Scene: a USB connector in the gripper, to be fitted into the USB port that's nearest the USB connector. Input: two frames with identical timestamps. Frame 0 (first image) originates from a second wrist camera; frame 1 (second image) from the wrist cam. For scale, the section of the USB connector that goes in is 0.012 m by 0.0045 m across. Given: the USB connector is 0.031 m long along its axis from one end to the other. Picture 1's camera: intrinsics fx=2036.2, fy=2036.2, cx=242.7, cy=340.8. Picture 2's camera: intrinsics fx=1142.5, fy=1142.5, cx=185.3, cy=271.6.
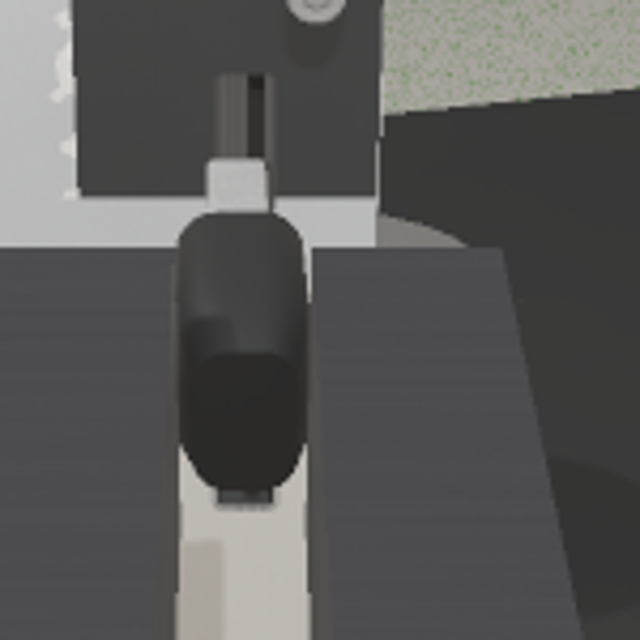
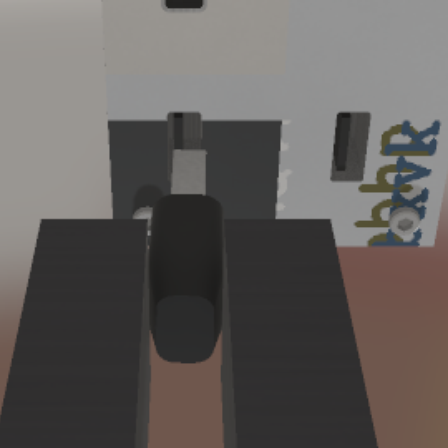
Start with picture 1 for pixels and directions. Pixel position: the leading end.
(236, 229)

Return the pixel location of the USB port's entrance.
(245, 145)

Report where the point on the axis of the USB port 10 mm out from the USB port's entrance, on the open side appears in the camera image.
(246, 190)

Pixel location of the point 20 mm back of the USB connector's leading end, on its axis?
(241, 347)

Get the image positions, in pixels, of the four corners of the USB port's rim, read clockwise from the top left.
(215, 75), (276, 75), (275, 213), (216, 213)

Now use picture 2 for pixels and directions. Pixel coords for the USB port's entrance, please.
(184, 147)

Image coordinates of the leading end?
(189, 185)

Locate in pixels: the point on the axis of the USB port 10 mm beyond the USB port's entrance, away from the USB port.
(184, 186)

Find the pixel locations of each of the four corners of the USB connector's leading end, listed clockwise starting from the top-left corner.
(173, 148), (206, 149), (205, 220), (173, 219)

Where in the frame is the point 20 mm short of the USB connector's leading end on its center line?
(186, 274)

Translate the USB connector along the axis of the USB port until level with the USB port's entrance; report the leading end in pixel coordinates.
(189, 135)

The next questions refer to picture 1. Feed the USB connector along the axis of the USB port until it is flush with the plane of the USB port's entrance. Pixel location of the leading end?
(236, 170)

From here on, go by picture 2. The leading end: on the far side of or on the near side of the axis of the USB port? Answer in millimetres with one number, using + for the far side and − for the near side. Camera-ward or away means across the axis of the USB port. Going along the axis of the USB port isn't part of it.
-2.2

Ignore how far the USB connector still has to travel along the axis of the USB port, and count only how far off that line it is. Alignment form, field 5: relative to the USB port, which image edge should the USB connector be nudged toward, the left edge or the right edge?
Left edge

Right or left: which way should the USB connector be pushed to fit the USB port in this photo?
It should be pushed to the left.

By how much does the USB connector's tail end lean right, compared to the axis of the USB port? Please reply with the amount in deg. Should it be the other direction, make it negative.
-1

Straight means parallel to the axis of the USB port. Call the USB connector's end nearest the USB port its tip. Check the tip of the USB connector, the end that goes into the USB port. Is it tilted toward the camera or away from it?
Away from it

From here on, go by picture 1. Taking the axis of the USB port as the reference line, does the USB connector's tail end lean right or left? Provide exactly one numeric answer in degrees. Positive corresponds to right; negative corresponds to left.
+1
